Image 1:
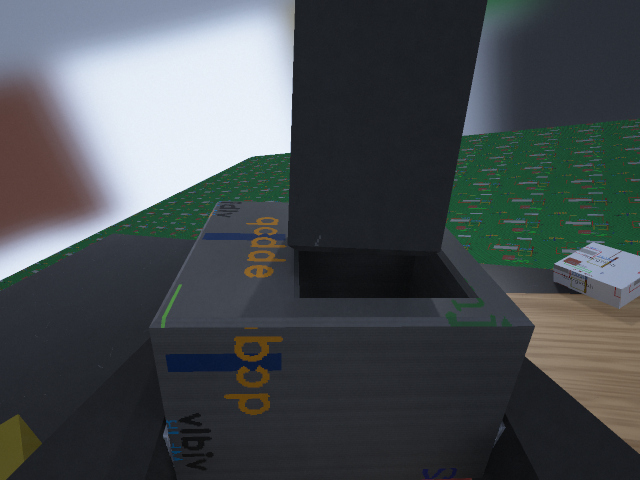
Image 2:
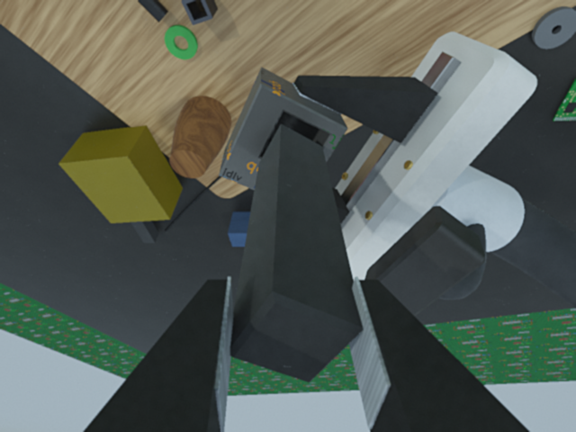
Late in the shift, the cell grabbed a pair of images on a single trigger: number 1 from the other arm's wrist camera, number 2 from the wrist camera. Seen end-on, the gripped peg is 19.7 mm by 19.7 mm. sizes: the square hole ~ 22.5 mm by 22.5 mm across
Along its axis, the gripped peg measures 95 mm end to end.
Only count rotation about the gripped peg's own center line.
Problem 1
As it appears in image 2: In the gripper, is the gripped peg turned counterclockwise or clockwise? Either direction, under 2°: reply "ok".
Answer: Clockwise
